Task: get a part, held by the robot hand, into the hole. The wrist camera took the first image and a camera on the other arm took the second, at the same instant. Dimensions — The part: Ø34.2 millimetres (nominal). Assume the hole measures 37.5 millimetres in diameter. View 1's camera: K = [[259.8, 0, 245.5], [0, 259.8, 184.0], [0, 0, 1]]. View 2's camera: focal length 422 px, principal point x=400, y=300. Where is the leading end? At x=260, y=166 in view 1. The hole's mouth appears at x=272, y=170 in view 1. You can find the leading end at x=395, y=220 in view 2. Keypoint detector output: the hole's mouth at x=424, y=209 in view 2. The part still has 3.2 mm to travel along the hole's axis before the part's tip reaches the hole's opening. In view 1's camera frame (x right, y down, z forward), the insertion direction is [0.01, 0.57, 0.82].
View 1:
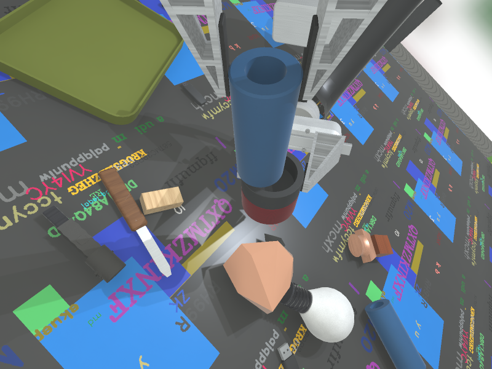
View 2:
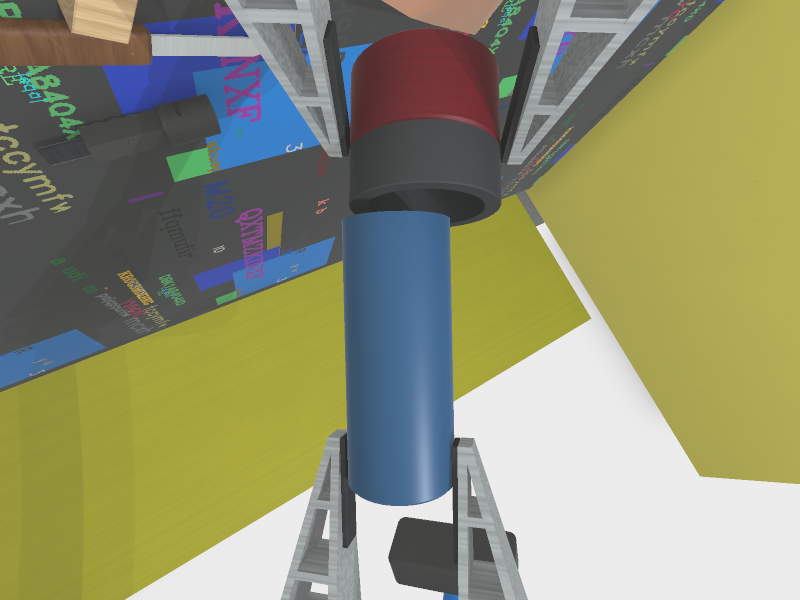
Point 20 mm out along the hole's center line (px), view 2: x=424, y=272
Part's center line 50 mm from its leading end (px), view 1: x=262, y=120
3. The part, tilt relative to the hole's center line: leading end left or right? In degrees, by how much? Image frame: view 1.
0 degrees
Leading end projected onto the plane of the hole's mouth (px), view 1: x=259, y=169
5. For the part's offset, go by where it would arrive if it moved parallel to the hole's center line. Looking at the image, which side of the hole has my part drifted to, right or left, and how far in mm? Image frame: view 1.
Left, 9.2 mm
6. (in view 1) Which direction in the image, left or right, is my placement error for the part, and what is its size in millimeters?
Left, 9.2 mm
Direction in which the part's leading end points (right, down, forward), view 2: [-0.02, -1.00, -0.02]
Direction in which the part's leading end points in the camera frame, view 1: [0.02, 0.47, 0.88]
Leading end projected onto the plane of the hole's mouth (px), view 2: x=395, y=211
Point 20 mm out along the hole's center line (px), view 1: x=274, y=152
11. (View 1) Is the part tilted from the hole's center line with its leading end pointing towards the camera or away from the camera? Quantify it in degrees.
Away, 7 degrees
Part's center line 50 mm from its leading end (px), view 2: x=399, y=377
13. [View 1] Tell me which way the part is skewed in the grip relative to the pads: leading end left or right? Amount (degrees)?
0 degrees
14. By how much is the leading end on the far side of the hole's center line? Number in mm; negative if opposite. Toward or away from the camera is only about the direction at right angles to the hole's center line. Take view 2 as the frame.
1.6
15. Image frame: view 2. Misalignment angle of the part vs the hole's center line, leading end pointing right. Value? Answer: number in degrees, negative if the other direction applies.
-1
